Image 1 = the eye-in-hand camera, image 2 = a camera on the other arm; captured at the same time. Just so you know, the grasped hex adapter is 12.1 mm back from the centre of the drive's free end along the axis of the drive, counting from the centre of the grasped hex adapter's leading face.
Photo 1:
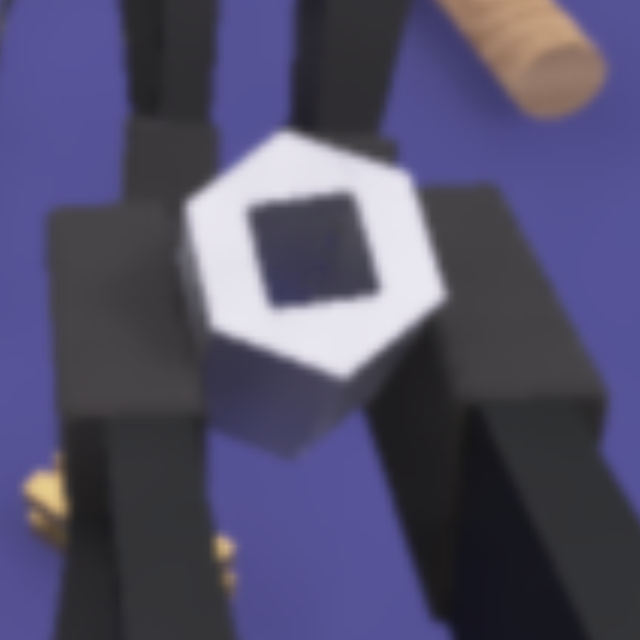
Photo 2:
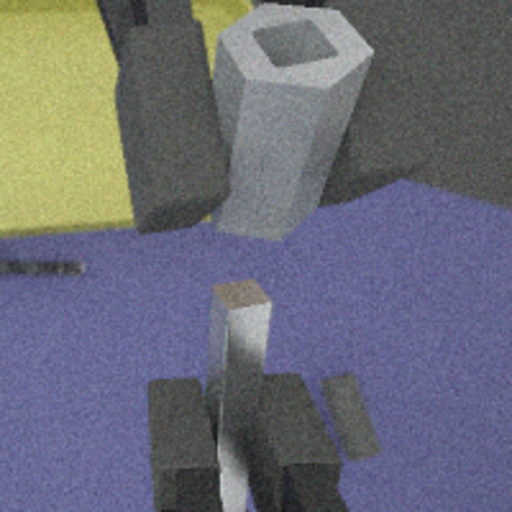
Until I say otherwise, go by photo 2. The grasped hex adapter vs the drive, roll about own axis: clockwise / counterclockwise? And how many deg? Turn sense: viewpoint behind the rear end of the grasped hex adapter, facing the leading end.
Counterclockwise, 1 degree
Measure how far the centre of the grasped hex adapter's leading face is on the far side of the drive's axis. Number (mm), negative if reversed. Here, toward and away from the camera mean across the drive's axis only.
4
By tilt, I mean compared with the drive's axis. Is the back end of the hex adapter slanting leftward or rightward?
It slants rightward.
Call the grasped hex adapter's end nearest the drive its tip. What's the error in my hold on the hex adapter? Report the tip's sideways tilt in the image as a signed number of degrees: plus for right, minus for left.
-5°
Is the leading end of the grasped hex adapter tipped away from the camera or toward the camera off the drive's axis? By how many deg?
Away, 21 degrees
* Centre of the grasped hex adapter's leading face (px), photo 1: [268, 357]
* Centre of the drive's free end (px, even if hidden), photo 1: [274, 295]
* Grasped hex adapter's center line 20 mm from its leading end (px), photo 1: [306, 264]
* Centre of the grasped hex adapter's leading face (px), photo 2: [255, 200]
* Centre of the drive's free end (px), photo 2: [241, 294]
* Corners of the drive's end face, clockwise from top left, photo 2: [210, 285], [253, 278], [273, 302], [228, 310]
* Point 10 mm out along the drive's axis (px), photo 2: [247, 228]
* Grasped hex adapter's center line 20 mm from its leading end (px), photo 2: [288, 65]
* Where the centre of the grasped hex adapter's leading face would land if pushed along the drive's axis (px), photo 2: [247, 278]
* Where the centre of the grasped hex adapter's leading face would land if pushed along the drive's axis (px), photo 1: [251, 341]
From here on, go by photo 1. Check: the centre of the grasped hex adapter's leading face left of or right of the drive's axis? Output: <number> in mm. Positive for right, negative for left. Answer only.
-2
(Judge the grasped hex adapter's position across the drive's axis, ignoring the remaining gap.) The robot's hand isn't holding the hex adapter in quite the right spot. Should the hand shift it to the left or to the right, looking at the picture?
It should shift it to the right.
